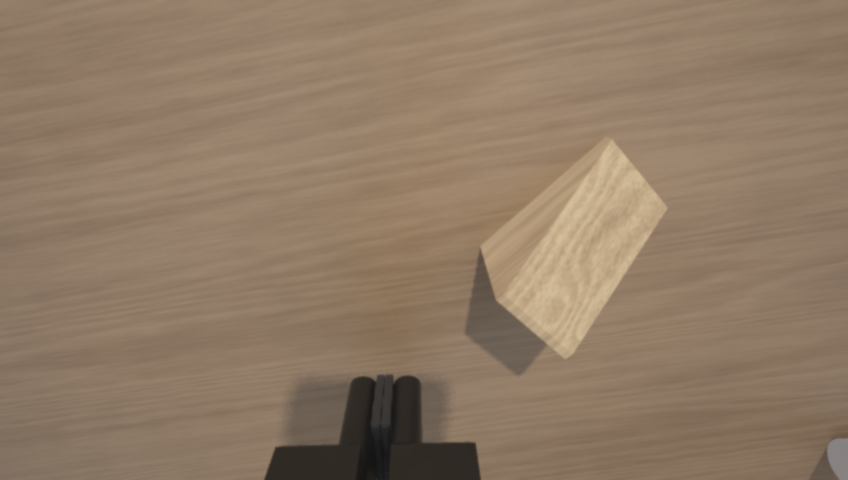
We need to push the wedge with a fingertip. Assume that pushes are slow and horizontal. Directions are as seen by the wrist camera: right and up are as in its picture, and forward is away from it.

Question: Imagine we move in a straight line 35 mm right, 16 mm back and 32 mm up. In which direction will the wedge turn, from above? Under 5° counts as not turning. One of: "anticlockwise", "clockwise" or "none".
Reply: none
